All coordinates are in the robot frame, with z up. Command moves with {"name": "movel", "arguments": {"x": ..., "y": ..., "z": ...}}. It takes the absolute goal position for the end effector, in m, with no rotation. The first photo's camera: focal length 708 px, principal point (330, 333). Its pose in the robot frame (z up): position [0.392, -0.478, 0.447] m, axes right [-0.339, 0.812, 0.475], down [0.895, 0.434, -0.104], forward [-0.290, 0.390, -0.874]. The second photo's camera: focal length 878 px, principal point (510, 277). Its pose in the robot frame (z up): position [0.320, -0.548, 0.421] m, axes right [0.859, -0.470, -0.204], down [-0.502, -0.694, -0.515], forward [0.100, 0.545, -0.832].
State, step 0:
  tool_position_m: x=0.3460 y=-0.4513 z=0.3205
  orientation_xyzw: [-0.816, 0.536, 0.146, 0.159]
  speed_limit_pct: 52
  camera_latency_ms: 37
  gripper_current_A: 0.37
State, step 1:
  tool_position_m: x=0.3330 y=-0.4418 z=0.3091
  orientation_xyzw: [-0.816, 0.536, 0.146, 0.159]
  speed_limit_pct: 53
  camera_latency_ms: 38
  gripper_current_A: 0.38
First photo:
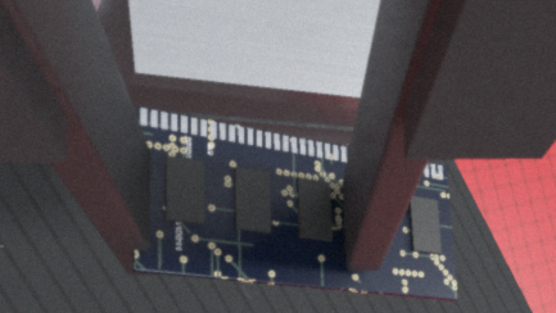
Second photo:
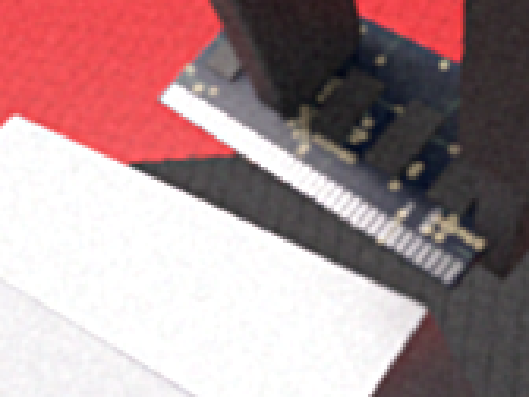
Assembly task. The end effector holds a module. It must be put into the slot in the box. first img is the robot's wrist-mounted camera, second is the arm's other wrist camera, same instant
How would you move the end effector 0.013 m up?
{"name": "movel", "arguments": {"x": 0.3330, "y": -0.4418, "z": 0.3221}}

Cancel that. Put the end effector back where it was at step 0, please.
{"name": "movel", "arguments": {"x": 0.3460, "y": -0.4513, "z": 0.3205}}
